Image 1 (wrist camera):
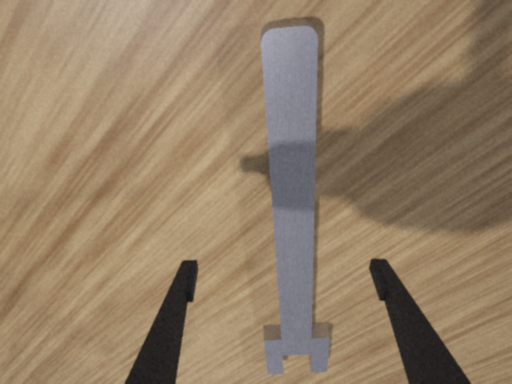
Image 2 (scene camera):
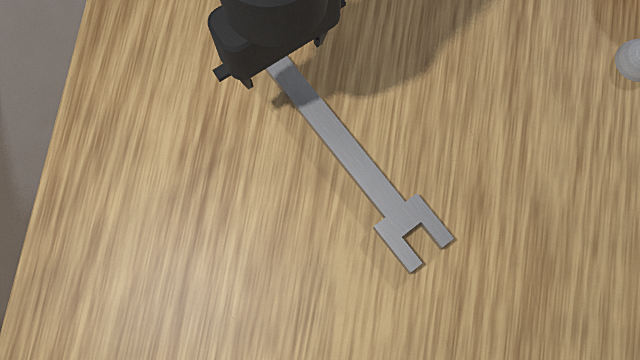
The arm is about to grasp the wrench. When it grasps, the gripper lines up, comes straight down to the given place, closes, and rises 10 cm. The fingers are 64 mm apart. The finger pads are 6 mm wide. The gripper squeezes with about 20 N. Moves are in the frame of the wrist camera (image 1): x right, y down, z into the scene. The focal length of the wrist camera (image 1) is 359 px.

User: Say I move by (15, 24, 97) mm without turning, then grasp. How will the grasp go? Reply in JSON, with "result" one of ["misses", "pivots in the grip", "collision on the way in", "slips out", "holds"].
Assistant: {"result": "holds"}

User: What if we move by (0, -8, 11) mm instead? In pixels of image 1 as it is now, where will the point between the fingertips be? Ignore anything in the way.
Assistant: (281, 237)
